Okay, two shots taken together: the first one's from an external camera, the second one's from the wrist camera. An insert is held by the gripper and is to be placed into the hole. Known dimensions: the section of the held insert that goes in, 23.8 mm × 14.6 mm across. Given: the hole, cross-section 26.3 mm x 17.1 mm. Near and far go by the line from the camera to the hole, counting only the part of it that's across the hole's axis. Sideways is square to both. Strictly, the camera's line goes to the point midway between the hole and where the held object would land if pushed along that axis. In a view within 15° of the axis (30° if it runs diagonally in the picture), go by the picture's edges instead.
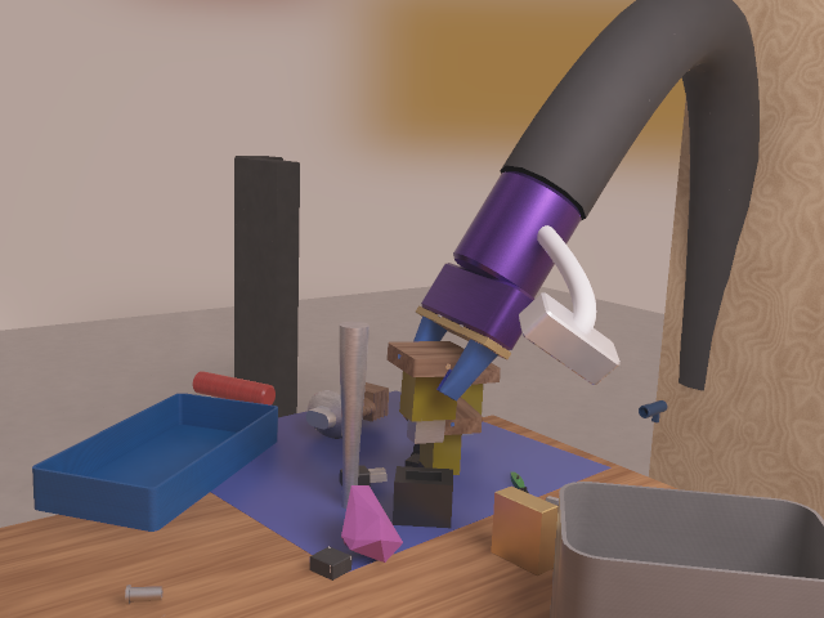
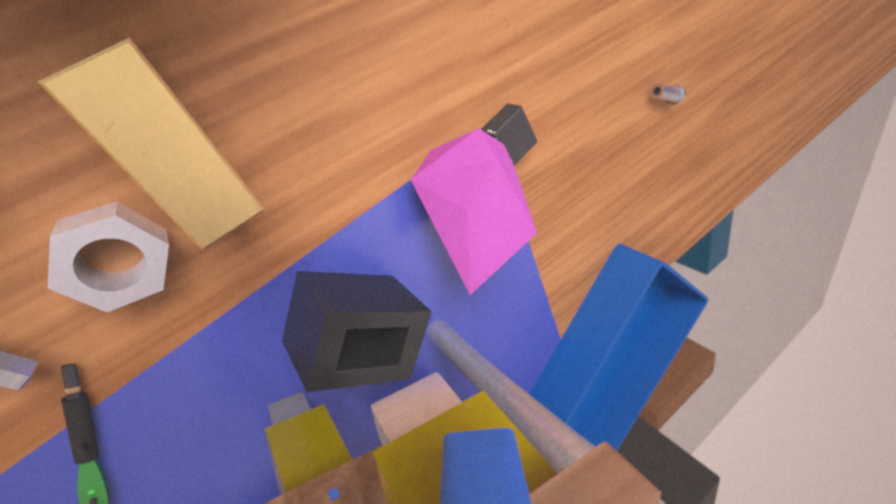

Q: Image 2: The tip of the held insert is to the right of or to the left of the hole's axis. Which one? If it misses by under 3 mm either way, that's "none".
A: none
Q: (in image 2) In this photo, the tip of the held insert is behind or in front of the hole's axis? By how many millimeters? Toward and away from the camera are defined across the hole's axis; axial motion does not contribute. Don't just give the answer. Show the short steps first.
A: Image 2: tip at (407, 402), hole at (374, 348)
Image 1: tip at (424, 439), hole at (423, 475)
Let g be the gap along the axis, d the offset away from image 2's camera, and s the offset to the right in image 2
s ≈ -2.2 mm
In image 2 it looks 20.3 mm out along the axis: 0.69 g + 0.72 d + 0.01 s = 20.3
In image 1 it looks 26.2 mm out along the axis: 0.93 g + 0.28 d - 0.26 s = 26.2
Solving: g = 26.8 mm, d = 2.6 mm
=> 2.6 mm behind
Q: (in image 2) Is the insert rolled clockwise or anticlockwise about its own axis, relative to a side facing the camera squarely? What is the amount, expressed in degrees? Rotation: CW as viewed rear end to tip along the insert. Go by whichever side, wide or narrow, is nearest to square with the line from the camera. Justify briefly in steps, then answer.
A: Across its tip, its midline runs from (375, 419) to (437, 387)
Square to the camera, that would run from (378, 424) to (435, 381)
So it's rolled about 15° clockwise
=> 15 degrees clockwise
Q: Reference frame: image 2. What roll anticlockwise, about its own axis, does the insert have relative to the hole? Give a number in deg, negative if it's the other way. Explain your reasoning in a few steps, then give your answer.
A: Across its tip, its midline runs from (375, 419) to (437, 387)
Matched to the hole, that would run from (376, 406) to (435, 399)
So it's rolled about 26° anticlockwise
=> +26
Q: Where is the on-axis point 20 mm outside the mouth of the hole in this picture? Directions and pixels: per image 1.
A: (424, 450)
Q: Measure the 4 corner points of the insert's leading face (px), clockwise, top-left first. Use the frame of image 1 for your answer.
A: (407, 437), (434, 435), (442, 442), (414, 443)
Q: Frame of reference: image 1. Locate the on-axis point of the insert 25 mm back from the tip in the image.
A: (427, 407)
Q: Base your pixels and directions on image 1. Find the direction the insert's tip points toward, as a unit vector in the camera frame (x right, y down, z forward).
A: [-0.09, 0.98, 0.18]
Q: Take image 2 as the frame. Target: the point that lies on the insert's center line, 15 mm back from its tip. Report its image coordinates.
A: (429, 436)
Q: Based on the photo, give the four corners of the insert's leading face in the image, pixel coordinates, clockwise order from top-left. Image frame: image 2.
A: (371, 404), (435, 372), (439, 401), (379, 433)
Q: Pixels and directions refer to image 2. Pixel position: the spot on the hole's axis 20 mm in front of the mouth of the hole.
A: (399, 381)
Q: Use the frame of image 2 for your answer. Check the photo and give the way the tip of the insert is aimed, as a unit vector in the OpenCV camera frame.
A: [-0.51, -0.39, 0.77]
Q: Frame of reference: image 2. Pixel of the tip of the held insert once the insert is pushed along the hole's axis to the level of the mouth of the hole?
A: (372, 356)
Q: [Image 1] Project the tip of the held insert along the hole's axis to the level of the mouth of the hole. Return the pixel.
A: (423, 473)
